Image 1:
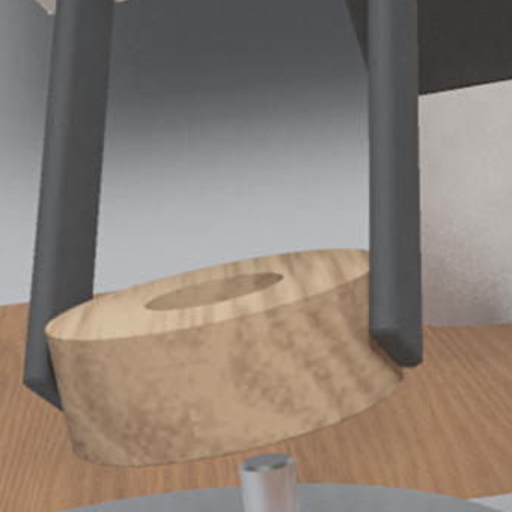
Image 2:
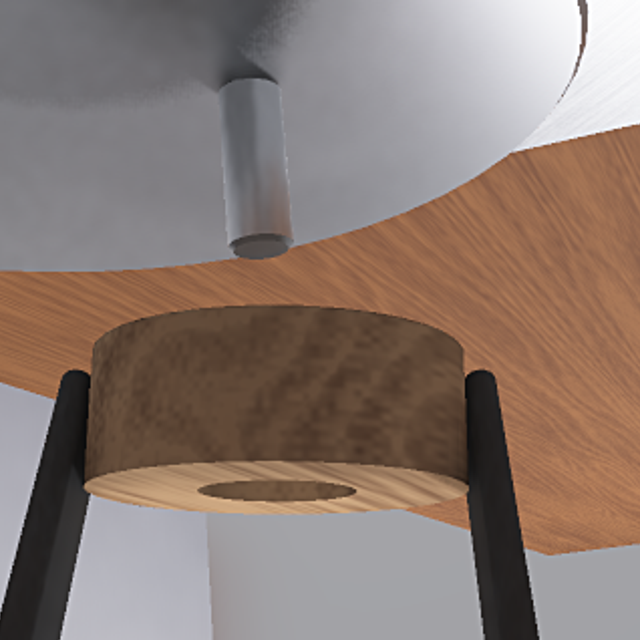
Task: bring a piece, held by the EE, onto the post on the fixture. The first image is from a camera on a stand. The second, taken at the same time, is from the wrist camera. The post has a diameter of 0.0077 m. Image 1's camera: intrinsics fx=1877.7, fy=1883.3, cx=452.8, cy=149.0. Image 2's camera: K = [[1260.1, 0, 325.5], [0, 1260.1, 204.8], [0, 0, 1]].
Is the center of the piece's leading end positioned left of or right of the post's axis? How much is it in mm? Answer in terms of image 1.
left, 2.8 mm
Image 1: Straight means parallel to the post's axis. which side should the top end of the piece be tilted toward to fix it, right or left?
right
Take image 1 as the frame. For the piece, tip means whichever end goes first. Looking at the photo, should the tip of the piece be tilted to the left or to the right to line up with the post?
To the left.
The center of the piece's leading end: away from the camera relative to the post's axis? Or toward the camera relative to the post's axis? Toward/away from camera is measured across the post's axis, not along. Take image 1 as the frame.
toward
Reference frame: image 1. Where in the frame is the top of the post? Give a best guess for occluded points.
(266, 459)
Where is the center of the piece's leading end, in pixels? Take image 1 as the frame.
(239, 410)
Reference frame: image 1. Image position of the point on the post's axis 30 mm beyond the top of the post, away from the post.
(241, 248)
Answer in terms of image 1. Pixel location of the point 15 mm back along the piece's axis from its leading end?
(216, 301)
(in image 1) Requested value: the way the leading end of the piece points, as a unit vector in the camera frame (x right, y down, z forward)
[0.19, 0.97, 0.12]
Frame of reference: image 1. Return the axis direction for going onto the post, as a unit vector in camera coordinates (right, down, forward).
[0.10, 0.99, 0.12]
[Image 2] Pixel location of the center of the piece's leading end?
(279, 354)
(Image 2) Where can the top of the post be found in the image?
(261, 250)
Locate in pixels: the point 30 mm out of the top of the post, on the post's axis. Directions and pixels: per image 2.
(280, 509)
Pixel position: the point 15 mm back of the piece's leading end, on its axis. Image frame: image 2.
(277, 479)
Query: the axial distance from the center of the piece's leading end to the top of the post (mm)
9.9 mm
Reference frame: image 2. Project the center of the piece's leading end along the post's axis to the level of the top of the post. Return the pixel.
(273, 277)
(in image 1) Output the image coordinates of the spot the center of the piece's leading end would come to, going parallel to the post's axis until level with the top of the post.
(248, 482)
